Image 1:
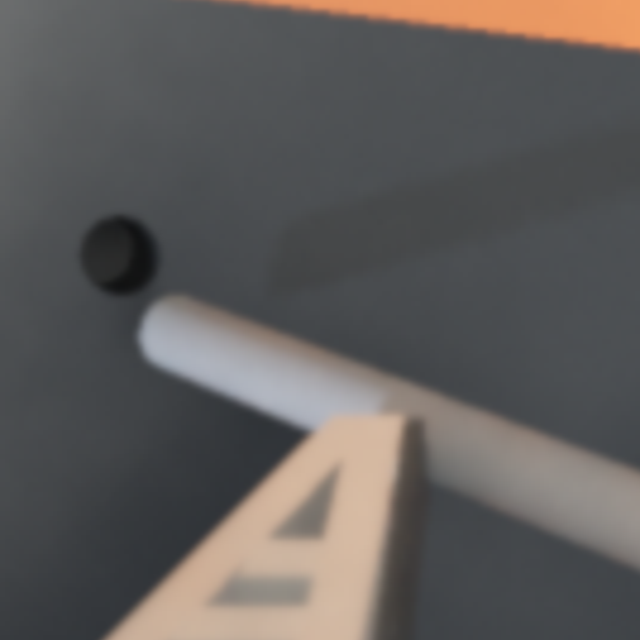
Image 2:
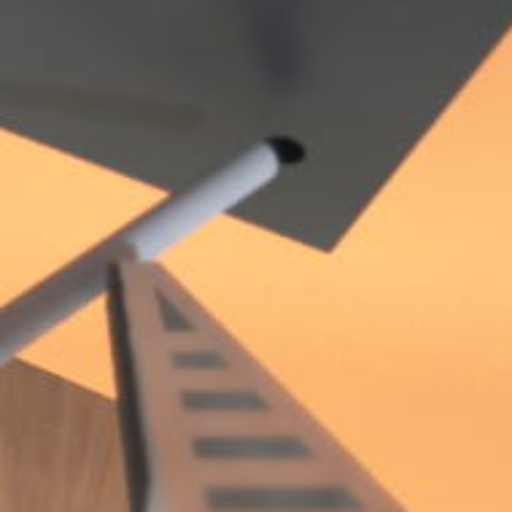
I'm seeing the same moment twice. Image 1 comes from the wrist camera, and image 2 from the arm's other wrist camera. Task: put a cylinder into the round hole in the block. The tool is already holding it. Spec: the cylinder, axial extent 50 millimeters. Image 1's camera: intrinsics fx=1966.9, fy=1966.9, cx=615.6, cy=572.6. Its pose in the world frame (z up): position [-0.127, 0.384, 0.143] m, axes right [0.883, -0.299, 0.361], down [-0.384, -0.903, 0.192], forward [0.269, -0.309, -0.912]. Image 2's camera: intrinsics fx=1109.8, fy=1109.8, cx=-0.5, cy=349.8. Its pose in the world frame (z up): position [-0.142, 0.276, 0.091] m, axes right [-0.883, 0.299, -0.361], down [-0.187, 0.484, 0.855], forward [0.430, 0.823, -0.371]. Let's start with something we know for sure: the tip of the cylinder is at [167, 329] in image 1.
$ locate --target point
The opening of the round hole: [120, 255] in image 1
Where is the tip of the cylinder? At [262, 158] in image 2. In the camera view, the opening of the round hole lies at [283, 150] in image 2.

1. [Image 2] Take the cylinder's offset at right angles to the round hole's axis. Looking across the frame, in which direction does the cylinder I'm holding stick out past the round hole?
To the left.

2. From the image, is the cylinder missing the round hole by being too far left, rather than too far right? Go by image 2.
Yes

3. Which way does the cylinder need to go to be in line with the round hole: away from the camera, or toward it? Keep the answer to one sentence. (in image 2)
It needs to go away from the camera.

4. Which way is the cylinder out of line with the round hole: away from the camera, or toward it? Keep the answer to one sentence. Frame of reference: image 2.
It is out of line toward the camera.

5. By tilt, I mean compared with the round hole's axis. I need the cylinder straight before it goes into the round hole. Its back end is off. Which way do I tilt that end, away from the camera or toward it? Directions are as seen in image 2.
Away from the camera.

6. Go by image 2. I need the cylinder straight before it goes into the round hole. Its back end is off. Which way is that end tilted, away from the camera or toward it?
Toward the camera.

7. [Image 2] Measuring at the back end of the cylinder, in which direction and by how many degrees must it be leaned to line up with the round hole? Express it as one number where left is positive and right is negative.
-27°

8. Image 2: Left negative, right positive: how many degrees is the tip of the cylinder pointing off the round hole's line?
27°
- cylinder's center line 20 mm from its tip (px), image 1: [393, 420]
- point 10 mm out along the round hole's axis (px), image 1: [144, 263]
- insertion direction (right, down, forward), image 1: [-0.36, -0.19, 0.91]
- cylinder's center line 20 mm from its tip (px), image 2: [126, 250]
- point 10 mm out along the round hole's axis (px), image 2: [257, 226]
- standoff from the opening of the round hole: 5 mm
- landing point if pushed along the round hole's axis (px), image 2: [274, 122]
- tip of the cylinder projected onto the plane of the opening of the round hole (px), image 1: [155, 323]
